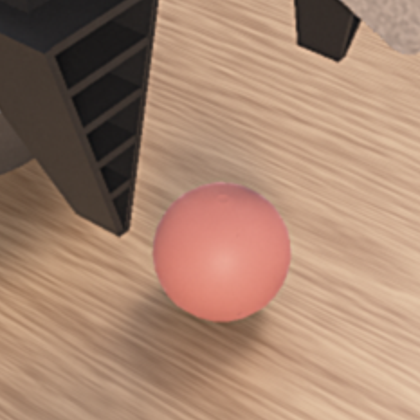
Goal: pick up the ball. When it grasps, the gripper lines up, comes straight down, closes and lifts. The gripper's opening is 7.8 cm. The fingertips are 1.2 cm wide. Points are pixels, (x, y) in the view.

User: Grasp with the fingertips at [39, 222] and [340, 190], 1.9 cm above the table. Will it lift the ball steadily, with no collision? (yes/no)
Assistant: no
